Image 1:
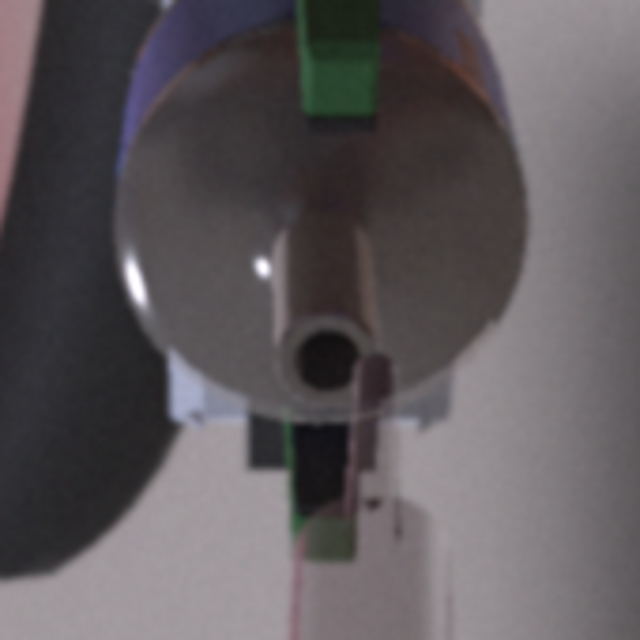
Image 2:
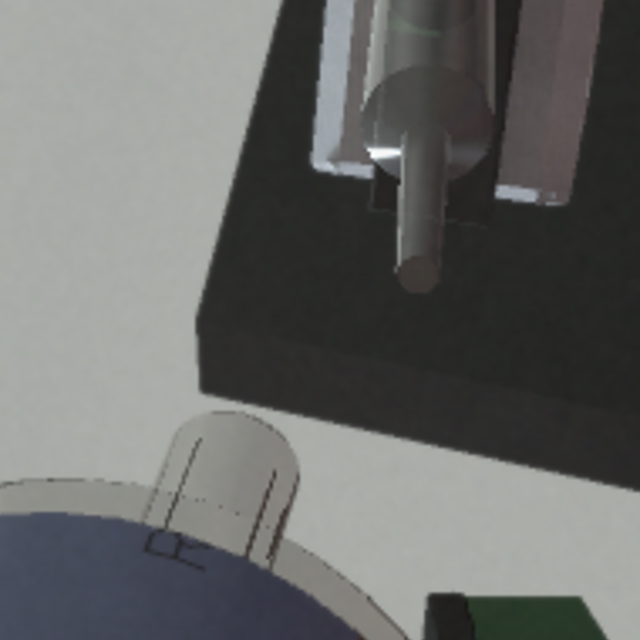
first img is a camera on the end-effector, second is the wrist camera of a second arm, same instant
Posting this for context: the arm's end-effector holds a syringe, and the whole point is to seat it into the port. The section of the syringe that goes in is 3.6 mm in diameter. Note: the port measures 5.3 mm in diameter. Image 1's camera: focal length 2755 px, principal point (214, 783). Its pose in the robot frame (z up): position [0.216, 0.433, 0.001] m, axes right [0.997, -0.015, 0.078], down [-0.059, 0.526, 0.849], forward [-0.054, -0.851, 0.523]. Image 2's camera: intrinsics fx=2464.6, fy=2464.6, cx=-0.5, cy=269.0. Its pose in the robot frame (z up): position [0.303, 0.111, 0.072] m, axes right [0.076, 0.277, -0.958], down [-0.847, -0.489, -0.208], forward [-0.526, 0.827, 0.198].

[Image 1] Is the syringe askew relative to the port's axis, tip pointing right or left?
right
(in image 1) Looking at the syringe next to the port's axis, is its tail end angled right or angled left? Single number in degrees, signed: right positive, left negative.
-3
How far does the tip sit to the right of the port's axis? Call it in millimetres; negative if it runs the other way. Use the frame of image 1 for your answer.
3.5
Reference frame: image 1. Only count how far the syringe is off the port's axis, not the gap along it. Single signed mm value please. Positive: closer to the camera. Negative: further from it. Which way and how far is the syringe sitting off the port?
7.8
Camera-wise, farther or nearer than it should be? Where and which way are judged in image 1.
Nearer
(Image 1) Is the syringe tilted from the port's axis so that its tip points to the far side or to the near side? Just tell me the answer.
near side
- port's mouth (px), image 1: (327, 360)
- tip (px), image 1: (376, 371)
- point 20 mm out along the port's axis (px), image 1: (333, 471)
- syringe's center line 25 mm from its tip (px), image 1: (371, 567)
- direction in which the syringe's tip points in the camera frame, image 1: [0.06, -0.61, 0.79]
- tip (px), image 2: (418, 274)
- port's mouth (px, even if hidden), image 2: (233, 464)
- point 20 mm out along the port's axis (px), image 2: (293, 299)
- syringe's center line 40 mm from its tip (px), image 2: (432, 43)
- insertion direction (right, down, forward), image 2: [-0.28, 0.49, -0.83]
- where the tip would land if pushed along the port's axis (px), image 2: (369, 447)
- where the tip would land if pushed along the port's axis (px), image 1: (366, 262)
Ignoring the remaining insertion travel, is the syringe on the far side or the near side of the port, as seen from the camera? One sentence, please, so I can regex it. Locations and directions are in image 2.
It is on the near side.
